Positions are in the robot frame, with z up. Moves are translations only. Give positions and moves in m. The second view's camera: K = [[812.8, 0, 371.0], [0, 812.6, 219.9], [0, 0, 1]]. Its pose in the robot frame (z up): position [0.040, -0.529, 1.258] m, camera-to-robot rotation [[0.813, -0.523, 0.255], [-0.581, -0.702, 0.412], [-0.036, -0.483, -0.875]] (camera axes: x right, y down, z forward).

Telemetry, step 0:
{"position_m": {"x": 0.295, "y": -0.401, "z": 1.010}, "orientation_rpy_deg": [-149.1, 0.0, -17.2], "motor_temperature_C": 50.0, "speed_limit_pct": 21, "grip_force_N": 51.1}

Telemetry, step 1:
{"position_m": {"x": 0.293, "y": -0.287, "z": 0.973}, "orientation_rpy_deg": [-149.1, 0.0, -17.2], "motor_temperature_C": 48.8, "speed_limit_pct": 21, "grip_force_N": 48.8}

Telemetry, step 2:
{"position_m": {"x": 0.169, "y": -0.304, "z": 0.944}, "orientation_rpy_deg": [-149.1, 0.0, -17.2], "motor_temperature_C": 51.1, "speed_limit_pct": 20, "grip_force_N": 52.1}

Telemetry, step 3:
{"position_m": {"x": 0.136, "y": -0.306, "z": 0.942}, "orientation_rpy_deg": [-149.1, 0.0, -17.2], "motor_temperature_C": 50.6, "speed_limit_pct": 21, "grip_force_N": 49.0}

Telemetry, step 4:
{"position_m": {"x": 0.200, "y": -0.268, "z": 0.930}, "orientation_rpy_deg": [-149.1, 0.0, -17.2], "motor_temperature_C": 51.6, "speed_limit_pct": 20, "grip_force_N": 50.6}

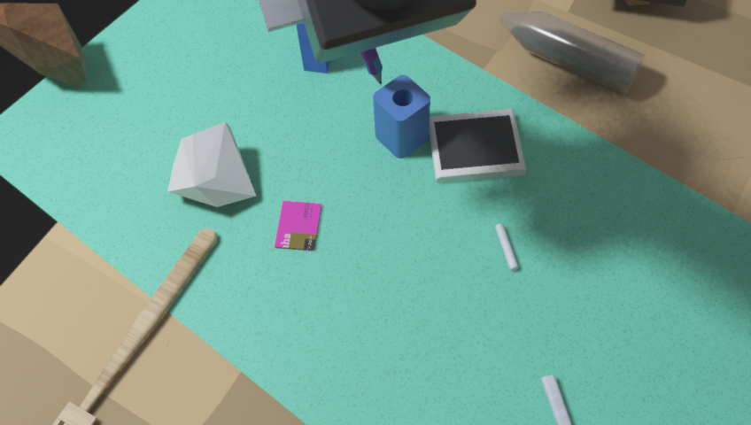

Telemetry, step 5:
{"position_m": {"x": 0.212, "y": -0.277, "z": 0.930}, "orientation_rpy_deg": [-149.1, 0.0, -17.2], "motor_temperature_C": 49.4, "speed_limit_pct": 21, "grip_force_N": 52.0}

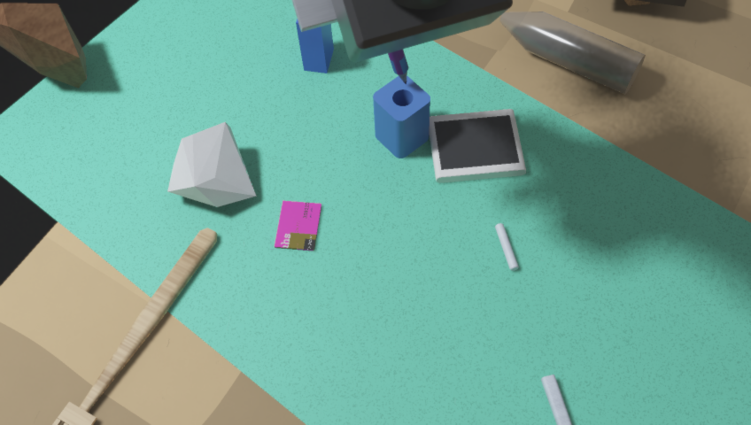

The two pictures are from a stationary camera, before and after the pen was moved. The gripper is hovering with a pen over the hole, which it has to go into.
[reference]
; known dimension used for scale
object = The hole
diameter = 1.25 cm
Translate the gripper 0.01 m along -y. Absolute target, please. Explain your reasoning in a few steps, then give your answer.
Now at {"x": 0.212, "y": -0.277, "z": 0.930}
Move by {"x": 0.000, "y": -0.010, "z": 0.000}
x: 0.212 + 0.000 = 0.212
y: -0.277 - 0.010 = -0.287
z: 0.930 + 0.000 = 0.930
Answer: {"x": 0.212, "y": -0.287, "z": 0.930}

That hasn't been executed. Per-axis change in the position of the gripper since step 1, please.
{"x": -0.081, "y": 0.010, "z": -0.043}
